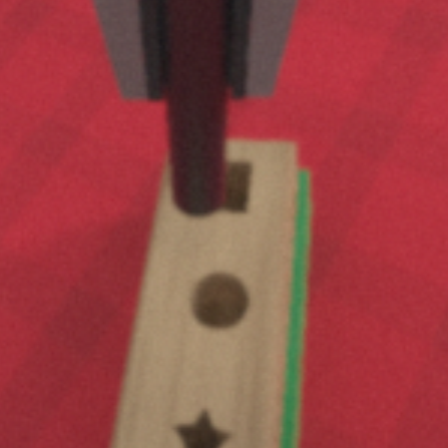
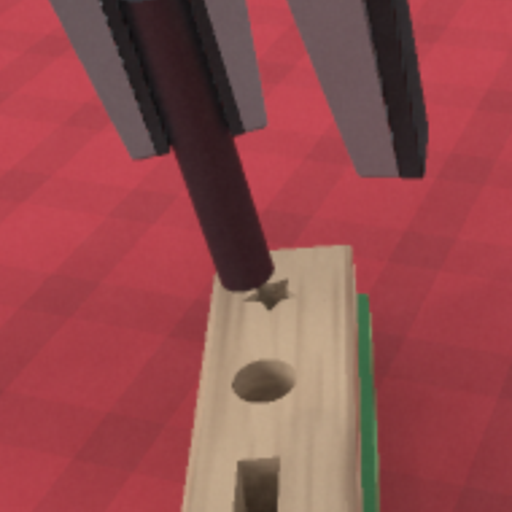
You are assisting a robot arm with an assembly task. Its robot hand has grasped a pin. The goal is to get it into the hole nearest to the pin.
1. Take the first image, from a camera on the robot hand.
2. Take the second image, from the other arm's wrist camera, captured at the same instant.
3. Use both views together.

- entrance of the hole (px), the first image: (219, 300)
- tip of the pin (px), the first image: (198, 194)
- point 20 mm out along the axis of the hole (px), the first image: (207, 261)
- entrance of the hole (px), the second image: (264, 380)
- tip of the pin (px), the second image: (247, 273)
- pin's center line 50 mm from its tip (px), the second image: (172, 51)
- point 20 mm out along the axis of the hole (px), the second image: (253, 307)
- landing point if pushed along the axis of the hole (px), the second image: (267, 404)
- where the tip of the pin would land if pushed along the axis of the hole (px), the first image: (218, 269)
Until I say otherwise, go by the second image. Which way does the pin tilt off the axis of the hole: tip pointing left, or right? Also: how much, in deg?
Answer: right, 7°
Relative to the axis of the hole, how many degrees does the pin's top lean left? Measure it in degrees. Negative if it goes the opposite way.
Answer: 7
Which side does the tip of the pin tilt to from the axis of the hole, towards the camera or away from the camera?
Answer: away
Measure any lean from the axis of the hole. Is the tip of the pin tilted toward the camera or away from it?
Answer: away
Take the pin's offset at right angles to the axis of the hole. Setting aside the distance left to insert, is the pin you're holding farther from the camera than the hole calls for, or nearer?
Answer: Nearer
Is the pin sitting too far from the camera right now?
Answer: No
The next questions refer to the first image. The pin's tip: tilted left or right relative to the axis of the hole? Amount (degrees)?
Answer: left, 8°
